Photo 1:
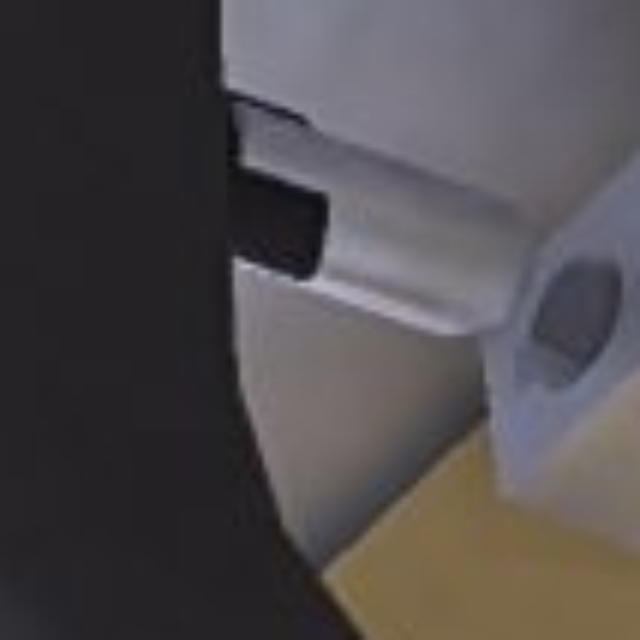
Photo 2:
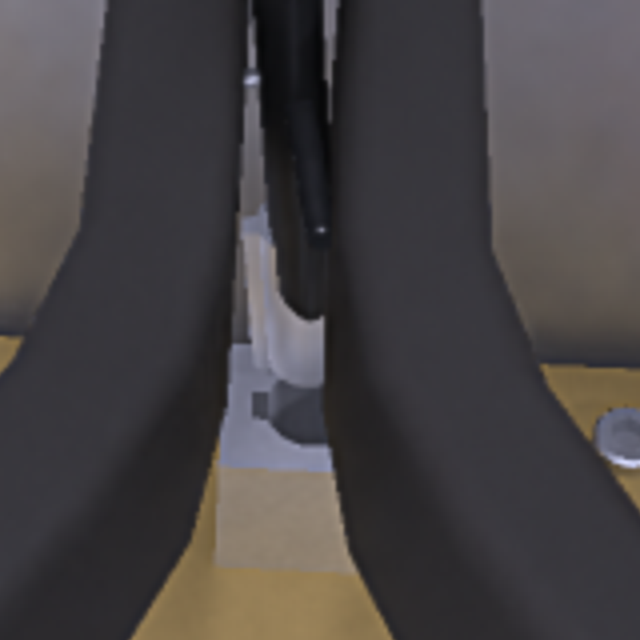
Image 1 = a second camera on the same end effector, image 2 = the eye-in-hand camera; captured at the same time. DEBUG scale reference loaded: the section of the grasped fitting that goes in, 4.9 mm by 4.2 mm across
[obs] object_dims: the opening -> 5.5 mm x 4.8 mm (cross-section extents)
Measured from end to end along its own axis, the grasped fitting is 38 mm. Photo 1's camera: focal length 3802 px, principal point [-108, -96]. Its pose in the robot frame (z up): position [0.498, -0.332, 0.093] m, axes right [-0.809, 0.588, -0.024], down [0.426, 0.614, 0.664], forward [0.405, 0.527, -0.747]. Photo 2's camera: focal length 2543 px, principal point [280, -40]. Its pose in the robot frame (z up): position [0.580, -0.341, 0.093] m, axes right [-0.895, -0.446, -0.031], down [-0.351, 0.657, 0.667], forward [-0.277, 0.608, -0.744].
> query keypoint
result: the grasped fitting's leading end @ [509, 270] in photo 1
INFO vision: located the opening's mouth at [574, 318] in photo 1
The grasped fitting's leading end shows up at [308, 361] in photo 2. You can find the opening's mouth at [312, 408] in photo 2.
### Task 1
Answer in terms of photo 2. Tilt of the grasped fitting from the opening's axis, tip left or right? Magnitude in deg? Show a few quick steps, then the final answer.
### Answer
Tip at [308, 361]
20 mm back along its center line: [291, 76]
If it were straight, that would be at [331, 79]
The difference has a component of 39.5 px left
At about 22.1 px/mm, that's 39.5 / 22.1 = 1.8 mm
Its tail end leans asin(1.8 / 20) = 5° that way, so its tip points right
Answer: 5 degrees right
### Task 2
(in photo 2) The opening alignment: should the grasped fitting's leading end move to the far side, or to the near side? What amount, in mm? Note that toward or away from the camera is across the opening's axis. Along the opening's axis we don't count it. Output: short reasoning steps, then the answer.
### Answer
Photo 2: tip at [308, 361], opening at [312, 408]
Photo 1: tip at [509, 270], opening at [574, 318]
Let g be the gap along the axis, d the offset away from photo 2's camera, and s the offset to the right in photo 2
s ≈ -0.4 mm
In photo 2 it looks 2.3 mm out along the axis: 0.62 g + 0.79 d = 2.3
In photo 1 it looks 2.4 mm out along the axis: 0.86 g + 0.37 d - 0.34 s = 2.4
Solving: g = 2.1 mm, d = 1.3 mm
Answer: 1.3 mm to the near side
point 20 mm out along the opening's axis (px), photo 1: [30, 81]
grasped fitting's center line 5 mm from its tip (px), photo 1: [370, 221]
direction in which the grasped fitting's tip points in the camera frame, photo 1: [0.91, 0.33, 0.26]
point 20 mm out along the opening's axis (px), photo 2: [335, 132]
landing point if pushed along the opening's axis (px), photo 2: [306, 388]
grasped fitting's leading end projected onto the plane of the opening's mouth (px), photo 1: [563, 294]
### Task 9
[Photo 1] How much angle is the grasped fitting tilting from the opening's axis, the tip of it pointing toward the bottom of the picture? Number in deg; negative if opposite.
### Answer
-4
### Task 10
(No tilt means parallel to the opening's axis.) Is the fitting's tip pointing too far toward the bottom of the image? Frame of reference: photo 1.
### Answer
No
